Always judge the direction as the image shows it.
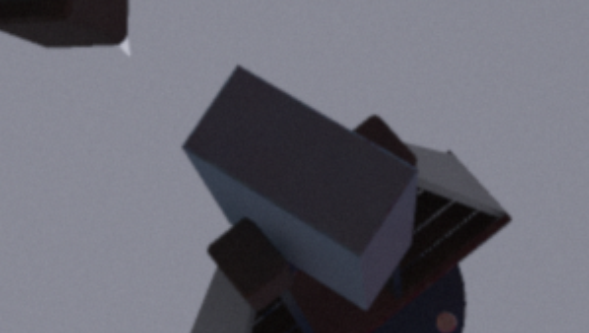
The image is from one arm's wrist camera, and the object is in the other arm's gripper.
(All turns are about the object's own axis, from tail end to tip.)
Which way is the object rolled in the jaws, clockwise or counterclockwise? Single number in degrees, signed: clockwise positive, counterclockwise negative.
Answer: -18
